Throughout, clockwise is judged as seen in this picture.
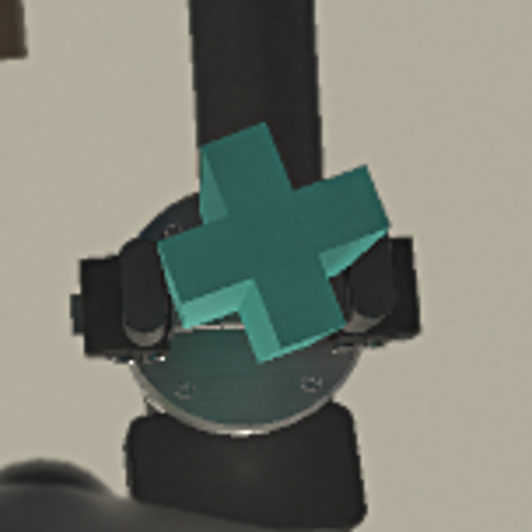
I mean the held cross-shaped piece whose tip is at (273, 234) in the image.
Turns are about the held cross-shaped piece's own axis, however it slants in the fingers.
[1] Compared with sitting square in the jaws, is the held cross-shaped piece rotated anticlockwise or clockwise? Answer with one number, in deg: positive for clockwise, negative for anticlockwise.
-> -17
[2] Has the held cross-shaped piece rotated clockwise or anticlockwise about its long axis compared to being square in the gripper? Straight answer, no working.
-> anticlockwise
